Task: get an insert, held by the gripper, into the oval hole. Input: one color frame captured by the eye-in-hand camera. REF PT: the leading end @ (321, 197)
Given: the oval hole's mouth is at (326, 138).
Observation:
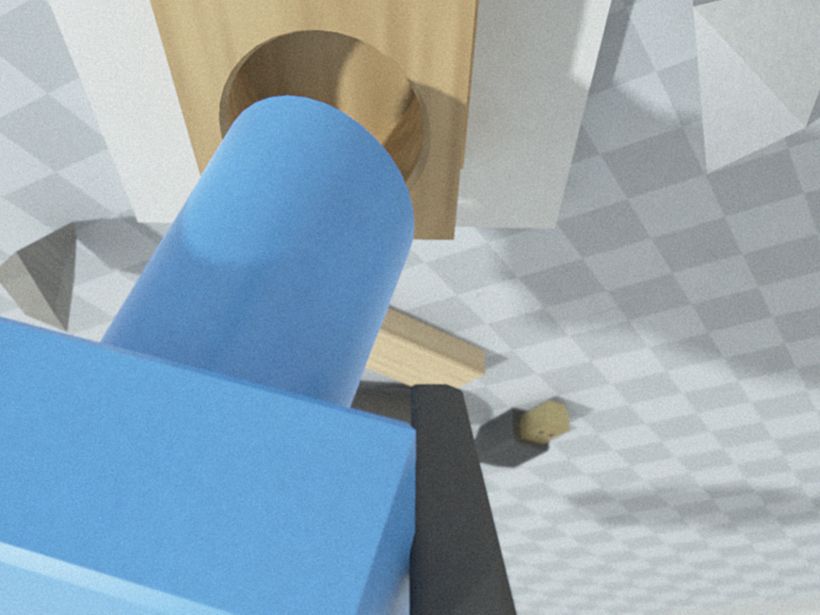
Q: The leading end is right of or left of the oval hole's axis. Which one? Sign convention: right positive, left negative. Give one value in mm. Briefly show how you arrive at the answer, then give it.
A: Leading end at (321, 197), oval hole at (326, 138)
Gap along the axis ≈ 10.6 mm
Pushed straight in, it lands at (326, 137)
Its miss has a component of 0.1 px left
Scale that way ≈ 7.16 px/mm
Offset = 0.1 / 7.16 = 0.0 mm
Answer: 0.0

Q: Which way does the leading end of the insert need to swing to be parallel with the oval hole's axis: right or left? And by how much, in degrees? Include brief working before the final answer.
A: Leading end at (321, 197)
50 mm back along its center line: (152, 544)
If it were straight, that would be at (291, 577)
The difference has a component of 140.7 px left
At about 9.88 px/mm, that's 140.7 / 9.88 = 14.2 mm
Its rear end leans asin(14.2 / 50) = 16° that way, so its leading end points right
Answer: left, 16°

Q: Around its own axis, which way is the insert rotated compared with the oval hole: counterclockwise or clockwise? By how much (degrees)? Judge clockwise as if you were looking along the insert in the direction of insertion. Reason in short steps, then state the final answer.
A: Across its leading end, its midline runs from (238, 179) to (407, 217)
Matched to the oval hole, that would run from (238, 177) to (407, 218)
So it's rolled about 1° counterclockwise
Answer: counterclockwise, 1°

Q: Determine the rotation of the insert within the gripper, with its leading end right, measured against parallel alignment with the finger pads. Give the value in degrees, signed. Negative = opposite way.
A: 16

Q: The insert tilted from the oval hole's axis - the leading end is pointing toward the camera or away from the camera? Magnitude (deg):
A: away, 3°

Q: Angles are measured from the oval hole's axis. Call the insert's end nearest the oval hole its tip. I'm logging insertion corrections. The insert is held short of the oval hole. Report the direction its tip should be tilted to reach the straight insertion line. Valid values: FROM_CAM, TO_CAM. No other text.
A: TO_CAM
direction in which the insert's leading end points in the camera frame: [0.28, -0.76, 0.59]
